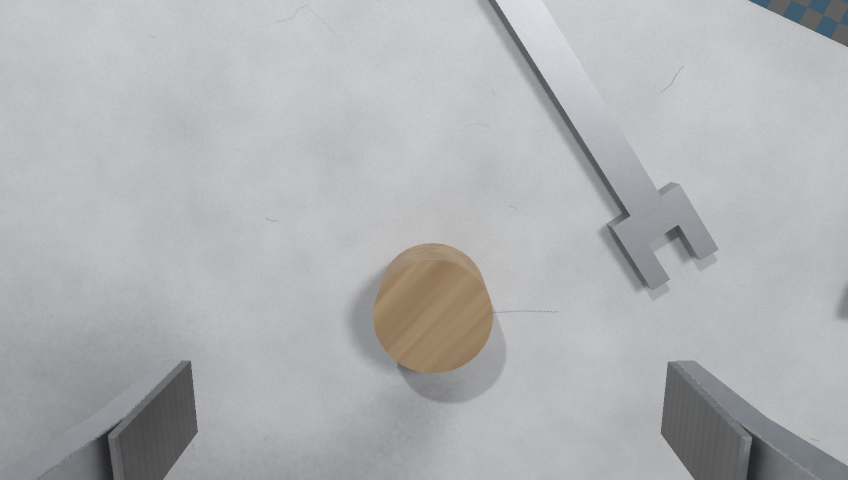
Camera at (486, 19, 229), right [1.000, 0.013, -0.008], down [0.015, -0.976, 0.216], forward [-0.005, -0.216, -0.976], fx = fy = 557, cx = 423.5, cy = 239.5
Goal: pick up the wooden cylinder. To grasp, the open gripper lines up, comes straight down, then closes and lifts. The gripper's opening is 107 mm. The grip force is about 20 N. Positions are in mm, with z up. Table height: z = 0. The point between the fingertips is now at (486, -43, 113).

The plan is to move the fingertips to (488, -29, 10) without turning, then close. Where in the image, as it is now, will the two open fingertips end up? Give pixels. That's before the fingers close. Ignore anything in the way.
(301, 238) and (566, 238)

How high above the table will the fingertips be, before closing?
10 mm

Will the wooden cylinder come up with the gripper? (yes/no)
no

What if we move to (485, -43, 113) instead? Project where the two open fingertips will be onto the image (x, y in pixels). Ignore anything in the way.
(191, 396) and (659, 397)

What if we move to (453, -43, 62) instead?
(155, 316) and (491, 316)

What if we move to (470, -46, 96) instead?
(160, 374) and (572, 375)

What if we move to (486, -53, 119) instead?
(186, 448) and (671, 450)
